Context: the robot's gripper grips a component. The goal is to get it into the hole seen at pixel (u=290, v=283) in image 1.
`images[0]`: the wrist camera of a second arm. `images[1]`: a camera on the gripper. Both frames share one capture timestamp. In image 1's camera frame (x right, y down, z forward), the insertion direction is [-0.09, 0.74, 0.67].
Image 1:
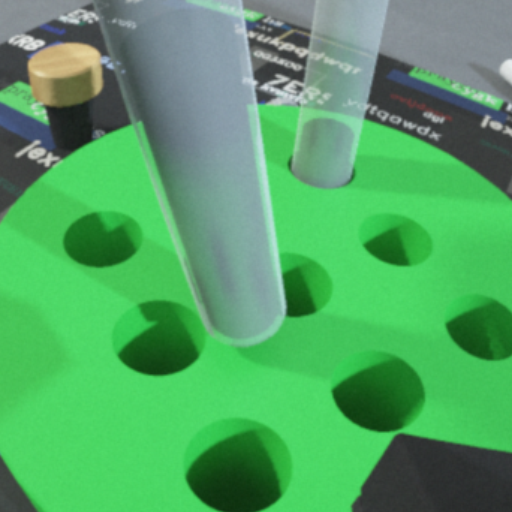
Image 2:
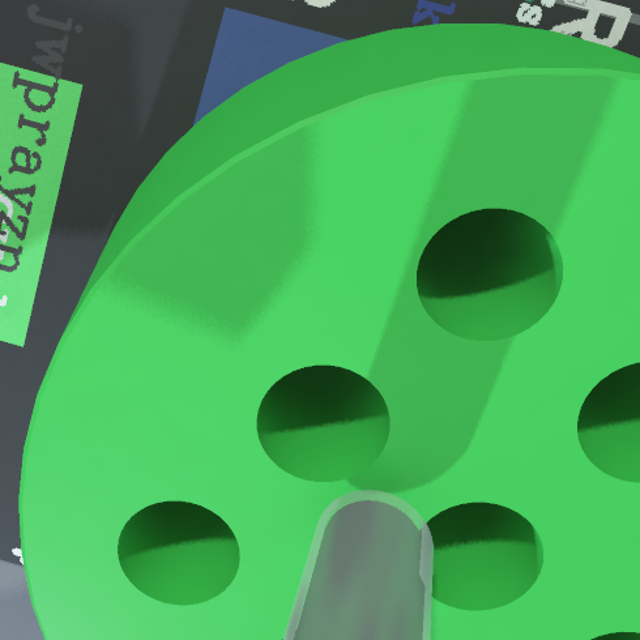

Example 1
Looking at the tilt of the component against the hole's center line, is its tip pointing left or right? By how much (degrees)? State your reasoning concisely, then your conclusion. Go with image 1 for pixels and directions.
Tip at (244, 312)
50 mm back along its center line: (196, 120)
If it were straight, that would be at (267, 92)
The difference has a component of 61.9 px left
At about 7.07 px/mm, that's 61.9 / 7.07 = 8.8 mm
Its tail end leans asin(8.8 / 50) = 10° that way, so its tip points right
Final answer: Right, 10°
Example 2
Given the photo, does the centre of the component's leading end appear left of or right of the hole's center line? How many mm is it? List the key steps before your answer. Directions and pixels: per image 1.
Tip at (244, 312), hole at (290, 283)
Gap along the axis ≈ 6.1 mm
Pushed straight in, it lands at (242, 330)
Its miss has a component of 40.6 px left
Scale that way ≈ 4.61 px/mm
Offset = 40.6 / 4.61 = 8.8 mm
Final answer: Left, 8.8 mm
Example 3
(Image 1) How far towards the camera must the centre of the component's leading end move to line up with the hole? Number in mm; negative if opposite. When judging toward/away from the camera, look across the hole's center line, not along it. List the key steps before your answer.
Image 1: tip at (244, 312), hole at (290, 283)
Image 2: tip at (373, 541), hole at (476, 557)
Let g be the gap along the axis, d the offset away from image 1's camera, and s the offset to the right in image 1
s ≈ -8.8 mm
In image 1 it looks -7.4 mm out along the axis: 0.68 g + 0.74 d + 0.04 s = -7.4
In image 2 it looks -13.3 mm across the axis (right is positive): 0.98 d - 0.18 s = -13.3
Solving: g = 6.2 mm, d = -15.2 mm
Final answer: -15.2
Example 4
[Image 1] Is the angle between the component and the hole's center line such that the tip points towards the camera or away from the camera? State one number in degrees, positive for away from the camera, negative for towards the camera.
+9
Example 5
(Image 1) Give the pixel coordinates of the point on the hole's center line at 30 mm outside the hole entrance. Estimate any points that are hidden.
(308, 178)
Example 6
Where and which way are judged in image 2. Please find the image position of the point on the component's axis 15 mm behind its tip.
(365, 592)
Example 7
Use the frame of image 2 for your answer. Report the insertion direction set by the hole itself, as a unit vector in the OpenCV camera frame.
[0.12, -0.32, 0.94]
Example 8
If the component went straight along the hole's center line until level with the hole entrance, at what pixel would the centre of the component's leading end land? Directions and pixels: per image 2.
(369, 517)
